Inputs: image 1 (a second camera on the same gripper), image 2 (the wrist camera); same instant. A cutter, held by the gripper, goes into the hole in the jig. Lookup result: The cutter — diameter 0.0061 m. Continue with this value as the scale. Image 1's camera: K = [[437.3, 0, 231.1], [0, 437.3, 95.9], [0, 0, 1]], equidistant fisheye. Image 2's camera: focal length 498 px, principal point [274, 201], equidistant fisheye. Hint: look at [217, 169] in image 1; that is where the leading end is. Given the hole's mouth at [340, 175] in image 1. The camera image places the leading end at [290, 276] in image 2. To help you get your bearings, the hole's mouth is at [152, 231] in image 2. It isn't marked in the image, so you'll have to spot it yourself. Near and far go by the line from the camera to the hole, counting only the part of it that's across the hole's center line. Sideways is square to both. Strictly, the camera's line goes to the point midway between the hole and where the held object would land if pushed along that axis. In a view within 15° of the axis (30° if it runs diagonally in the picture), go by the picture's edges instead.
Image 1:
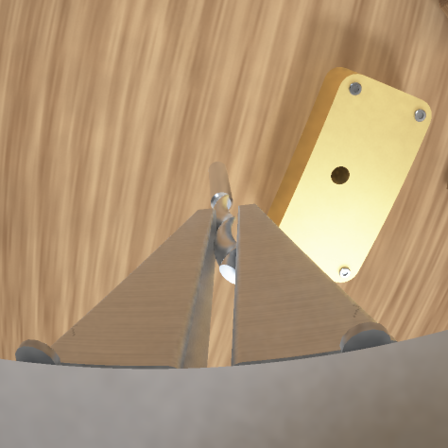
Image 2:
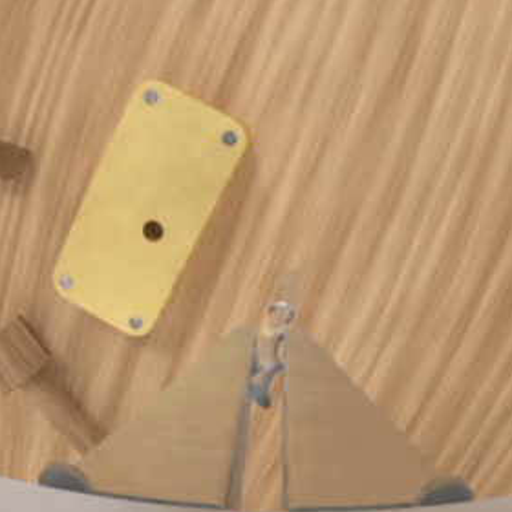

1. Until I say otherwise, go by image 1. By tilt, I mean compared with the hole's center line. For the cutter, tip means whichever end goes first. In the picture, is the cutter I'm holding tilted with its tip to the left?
Yes
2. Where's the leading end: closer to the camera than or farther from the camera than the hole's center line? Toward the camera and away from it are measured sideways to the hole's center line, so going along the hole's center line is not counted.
Closer
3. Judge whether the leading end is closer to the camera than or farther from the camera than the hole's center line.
Closer
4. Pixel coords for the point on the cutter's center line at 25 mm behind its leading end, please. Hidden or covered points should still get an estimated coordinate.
[221, 197]
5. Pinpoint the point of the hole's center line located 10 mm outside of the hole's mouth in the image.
[346, 185]
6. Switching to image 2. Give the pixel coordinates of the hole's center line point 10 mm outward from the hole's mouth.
[144, 238]
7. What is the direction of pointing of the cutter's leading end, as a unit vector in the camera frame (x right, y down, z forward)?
[0.11, -0.15, 0.98]
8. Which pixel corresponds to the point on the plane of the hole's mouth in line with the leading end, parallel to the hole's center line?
[290, 268]
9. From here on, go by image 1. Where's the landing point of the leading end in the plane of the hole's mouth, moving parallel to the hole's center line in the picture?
[218, 161]
